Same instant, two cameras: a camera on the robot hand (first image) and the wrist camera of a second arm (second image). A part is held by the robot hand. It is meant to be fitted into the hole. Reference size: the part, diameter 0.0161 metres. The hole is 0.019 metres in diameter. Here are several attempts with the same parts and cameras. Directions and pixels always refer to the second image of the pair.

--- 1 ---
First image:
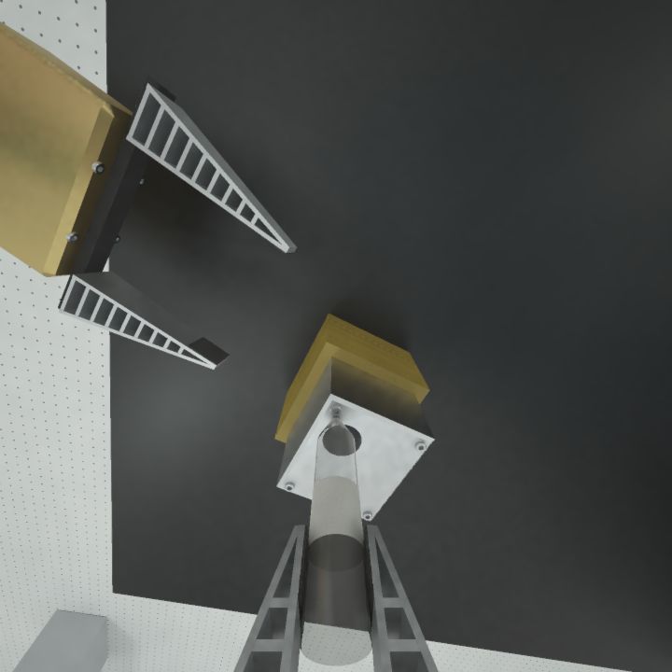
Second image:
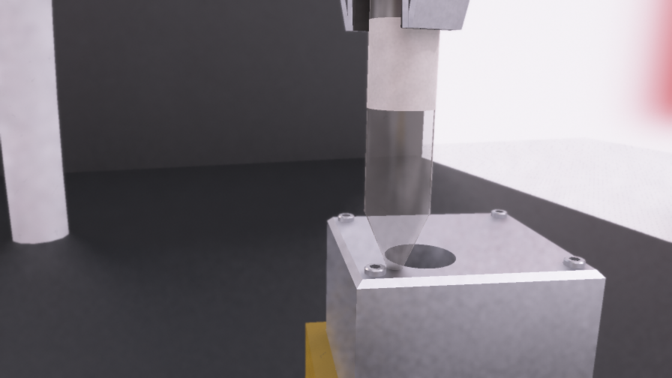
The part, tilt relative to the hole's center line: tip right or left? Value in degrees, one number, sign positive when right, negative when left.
0

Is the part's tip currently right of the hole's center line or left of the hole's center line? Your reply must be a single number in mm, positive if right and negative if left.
-6.4

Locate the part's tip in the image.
(394, 267)

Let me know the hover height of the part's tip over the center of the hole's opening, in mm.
0.1

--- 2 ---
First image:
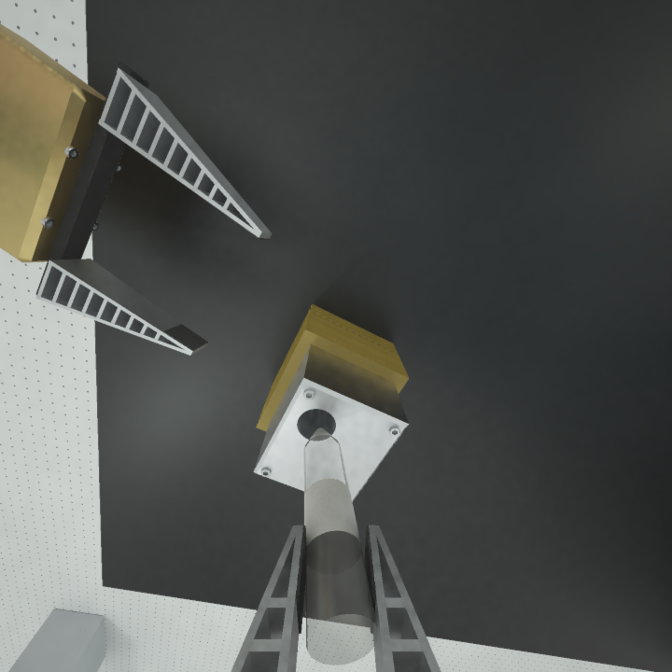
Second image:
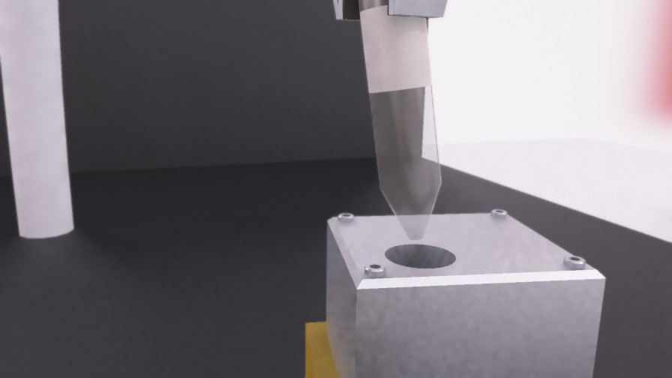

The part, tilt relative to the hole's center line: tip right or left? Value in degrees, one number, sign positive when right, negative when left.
8

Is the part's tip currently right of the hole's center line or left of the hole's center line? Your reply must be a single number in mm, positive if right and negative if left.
-1.3

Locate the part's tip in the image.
(416, 237)

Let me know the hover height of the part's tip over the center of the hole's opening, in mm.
4.4
